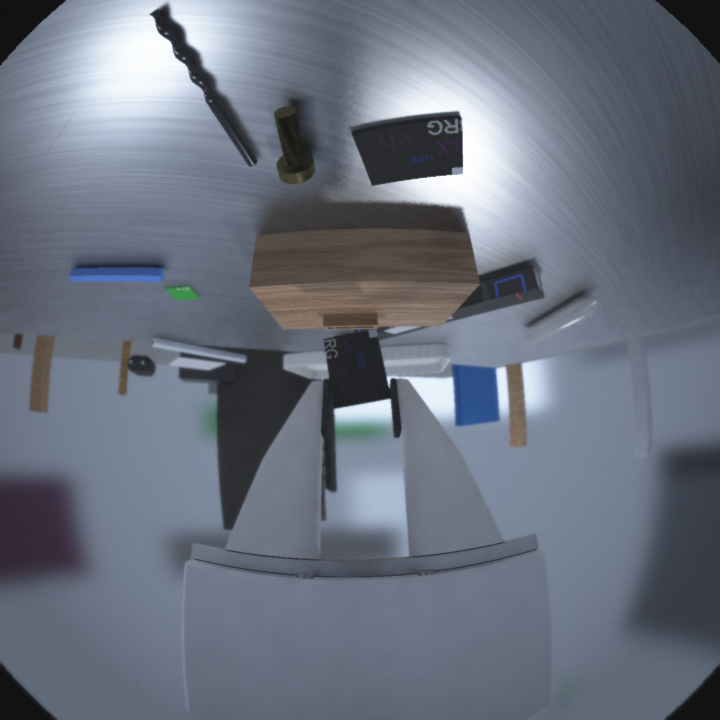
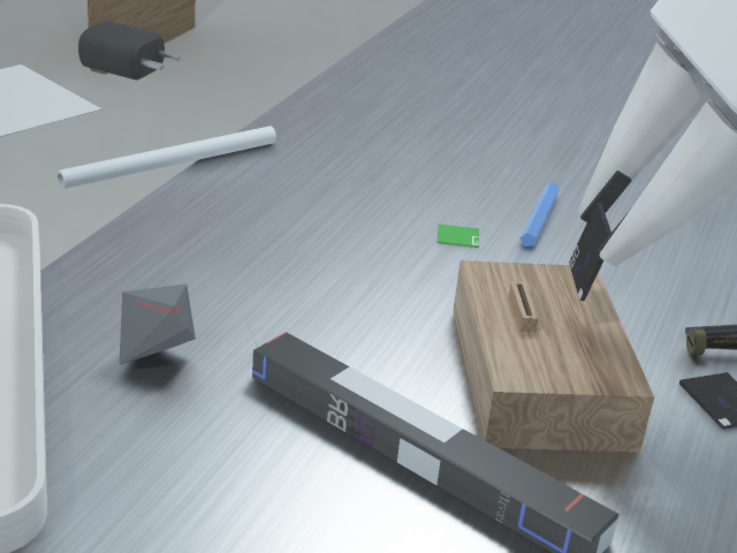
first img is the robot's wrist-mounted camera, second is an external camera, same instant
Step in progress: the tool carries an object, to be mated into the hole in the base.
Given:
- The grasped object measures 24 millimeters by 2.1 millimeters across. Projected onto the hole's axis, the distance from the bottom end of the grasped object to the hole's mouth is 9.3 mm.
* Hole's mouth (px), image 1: x=350, y=327
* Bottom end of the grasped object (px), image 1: x=349, y=334
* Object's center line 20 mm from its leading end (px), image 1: x=357, y=376
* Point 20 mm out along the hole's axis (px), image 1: x=351, y=365
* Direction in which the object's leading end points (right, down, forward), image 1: [-0.18, -0.93, 0.32]
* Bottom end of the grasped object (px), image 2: x=576, y=281
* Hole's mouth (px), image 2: x=524, y=299
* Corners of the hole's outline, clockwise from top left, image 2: x=516, y=283, x=522, y=283, x=532, y=315, x=526, y=315
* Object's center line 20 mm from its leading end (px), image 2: x=594, y=243
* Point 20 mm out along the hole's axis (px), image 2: x=531, y=256
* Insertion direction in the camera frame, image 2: [-0.08, 0.86, 0.51]
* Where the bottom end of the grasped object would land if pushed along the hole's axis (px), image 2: x=572, y=301
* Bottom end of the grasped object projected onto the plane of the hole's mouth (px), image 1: x=349, y=314
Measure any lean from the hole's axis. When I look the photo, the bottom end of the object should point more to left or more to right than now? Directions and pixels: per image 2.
right
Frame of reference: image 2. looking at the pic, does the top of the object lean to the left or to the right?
right
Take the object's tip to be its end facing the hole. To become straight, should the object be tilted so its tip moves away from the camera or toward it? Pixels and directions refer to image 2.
It should be tilted so its tip moves toward the camera.
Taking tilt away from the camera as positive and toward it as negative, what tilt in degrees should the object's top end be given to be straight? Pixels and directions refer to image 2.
+5.8°
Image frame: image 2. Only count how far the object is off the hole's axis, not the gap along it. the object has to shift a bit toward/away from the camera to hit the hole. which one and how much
toward, 5.8 mm
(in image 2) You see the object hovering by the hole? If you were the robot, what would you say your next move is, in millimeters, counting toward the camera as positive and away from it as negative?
+5.8 mm
